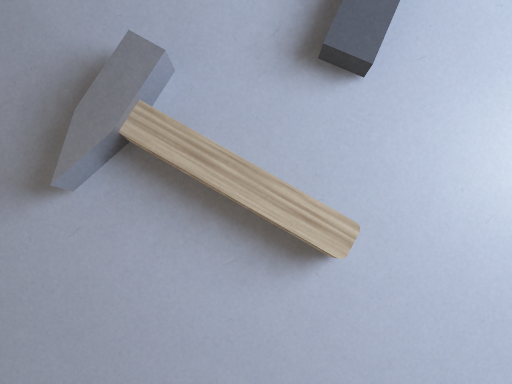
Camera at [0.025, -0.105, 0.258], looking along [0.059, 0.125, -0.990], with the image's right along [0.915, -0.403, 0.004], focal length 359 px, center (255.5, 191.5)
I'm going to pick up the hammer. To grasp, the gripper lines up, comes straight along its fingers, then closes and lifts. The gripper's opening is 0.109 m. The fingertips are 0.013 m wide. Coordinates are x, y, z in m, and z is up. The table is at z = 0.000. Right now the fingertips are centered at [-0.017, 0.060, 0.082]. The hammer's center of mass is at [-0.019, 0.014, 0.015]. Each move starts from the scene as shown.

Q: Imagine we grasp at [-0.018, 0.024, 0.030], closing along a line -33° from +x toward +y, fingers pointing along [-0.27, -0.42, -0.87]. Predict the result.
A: It slips out of the fingers as they lift.

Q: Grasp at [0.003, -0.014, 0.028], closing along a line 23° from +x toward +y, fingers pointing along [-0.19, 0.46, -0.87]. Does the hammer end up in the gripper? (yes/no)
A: no
